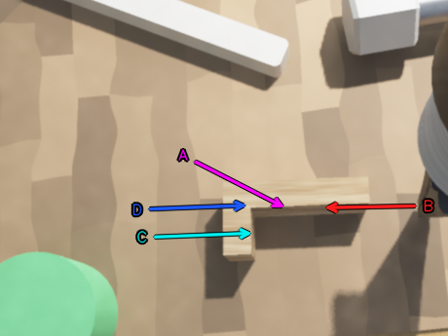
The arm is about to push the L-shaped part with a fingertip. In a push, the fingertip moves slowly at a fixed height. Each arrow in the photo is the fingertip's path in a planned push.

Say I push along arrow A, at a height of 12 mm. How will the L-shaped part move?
It slides, and turns counterclockwise by about 20° (seen from above).
